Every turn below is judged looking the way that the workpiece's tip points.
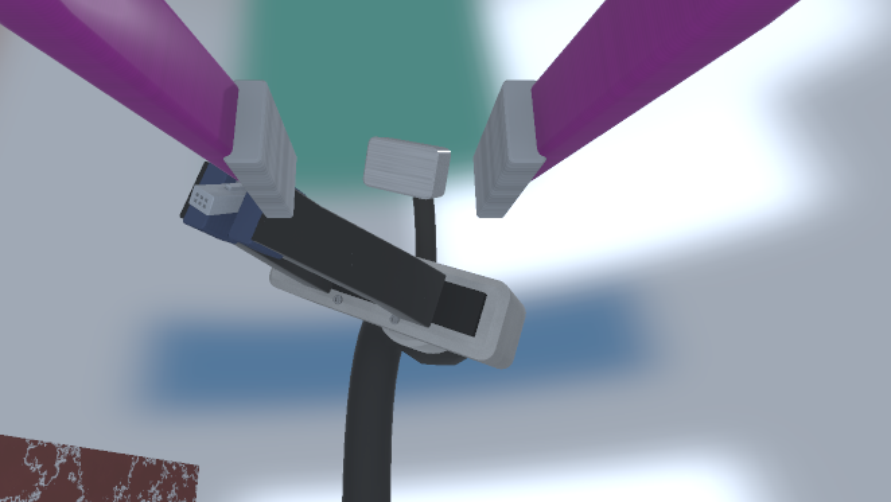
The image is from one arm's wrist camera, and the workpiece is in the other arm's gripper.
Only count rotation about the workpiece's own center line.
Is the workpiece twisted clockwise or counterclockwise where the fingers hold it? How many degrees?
counterclockwise, 14°
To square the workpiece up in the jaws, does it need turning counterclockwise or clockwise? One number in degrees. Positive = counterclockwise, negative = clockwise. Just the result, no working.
-14
